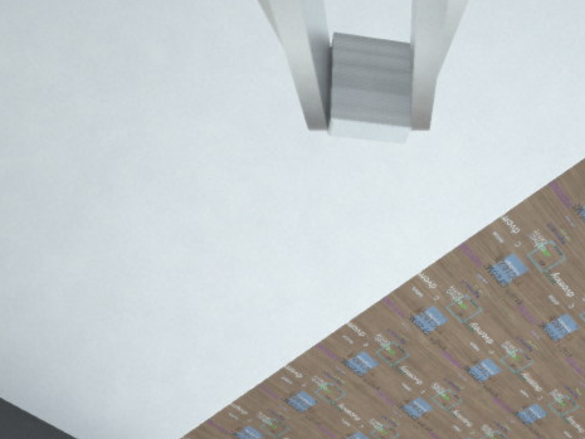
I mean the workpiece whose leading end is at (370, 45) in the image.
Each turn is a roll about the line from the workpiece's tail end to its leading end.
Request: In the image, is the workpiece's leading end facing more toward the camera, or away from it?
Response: Away
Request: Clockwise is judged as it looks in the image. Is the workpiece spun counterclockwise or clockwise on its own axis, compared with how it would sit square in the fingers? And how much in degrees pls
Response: Clockwise, 12°
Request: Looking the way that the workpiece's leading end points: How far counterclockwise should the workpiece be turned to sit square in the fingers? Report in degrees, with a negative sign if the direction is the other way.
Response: 12
